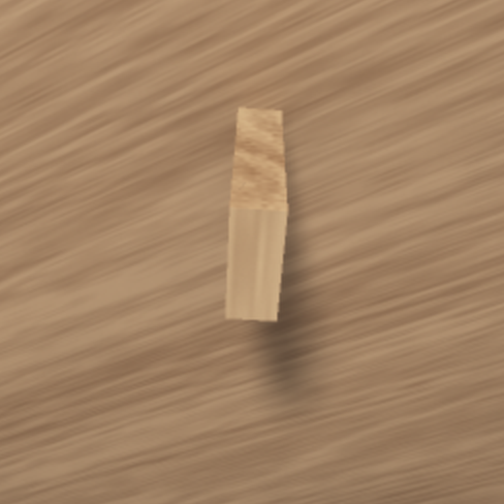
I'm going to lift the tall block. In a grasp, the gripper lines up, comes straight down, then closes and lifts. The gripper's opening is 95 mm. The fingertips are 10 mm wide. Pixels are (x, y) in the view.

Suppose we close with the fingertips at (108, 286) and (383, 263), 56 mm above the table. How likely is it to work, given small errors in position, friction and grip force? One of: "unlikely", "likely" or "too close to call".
too close to call
